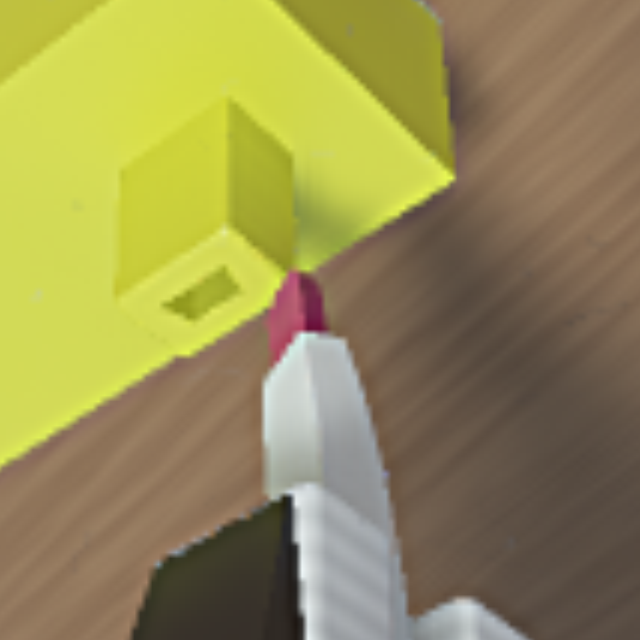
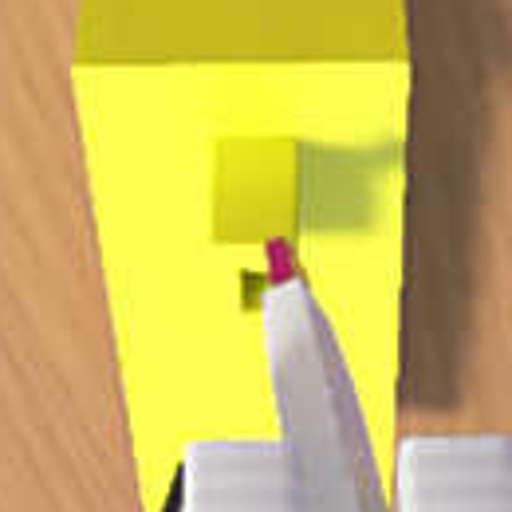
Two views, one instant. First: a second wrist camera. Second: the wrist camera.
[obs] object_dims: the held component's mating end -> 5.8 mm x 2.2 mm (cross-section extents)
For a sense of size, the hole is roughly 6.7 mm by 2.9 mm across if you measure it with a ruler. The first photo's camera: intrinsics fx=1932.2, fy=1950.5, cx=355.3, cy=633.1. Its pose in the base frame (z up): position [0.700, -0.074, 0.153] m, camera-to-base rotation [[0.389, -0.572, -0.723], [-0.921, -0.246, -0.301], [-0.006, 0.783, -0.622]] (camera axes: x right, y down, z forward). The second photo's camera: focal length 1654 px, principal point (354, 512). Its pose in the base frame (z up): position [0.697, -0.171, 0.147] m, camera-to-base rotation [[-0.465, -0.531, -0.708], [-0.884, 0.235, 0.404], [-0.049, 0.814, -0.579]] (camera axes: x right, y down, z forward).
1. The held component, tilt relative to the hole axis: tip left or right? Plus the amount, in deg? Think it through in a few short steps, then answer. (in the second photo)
Tip at (283, 247)
30 mm back along its center line: (343, 502)
If it were straight, that would be at (285, 507)
The difference has a component of 57.7 px right
At about 11.99 px/mm, that's 57.7 / 11.99 = 4.8 mm
Its back end leans asin(4.8 / 30) = 9° that way, so its tip points left
So: left, 9 degrees

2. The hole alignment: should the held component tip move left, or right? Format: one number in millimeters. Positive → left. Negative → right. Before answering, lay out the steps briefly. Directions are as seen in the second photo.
Tip at (283, 247), hole at (255, 292)
Gap along the axis ≈ 0.4 mm
Pushed straight in, it lands at (283, 244)
Its miss has a component of 28.1 px right
Scale that way ≈ 10.48 px/mm
Offset = 28.1 / 10.48 = 2.7 mm
So: 2.7

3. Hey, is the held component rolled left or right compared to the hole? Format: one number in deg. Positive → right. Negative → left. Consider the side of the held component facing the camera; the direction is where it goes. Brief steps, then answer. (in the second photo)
Across its tip, its midline runs from (276, 250) to (290, 244)
Matched to the hole, that would run from (276, 248) to (291, 246)
So it's rolled about 25° left
So: -25

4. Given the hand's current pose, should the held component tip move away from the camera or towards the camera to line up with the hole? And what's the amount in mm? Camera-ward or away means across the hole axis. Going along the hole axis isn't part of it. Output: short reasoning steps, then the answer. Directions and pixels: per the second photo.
The second photo: tip at (283, 247), hole at (255, 292)
The first photo: tip at (291, 282), hole at (205, 298)
Let g be the gap along the axis, d the offset away from the second photo's camera, and s the offset to the right in the second photo
s ≈ 2.7 mm
In the second photo it looks -4.2 mm out along the axis: 0.73 g + 0.68 d - 0.01 s = -4.2
In the first photo it looks 6.7 mm across the axis (right is positive): -0.76 d + 0.65 s = 6.7
Solving: g = 0.3 mm, d = -6.5 mm
So: away, 6.5 mm
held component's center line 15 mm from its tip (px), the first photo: (317, 442)
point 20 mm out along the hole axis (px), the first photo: (204, 496)
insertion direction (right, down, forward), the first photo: [-0.04, -0.82, 0.57]
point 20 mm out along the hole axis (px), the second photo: (254, 456)
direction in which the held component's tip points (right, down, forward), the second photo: [-0.19, -0.80, 0.57]
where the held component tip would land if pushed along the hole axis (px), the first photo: (291, 279)
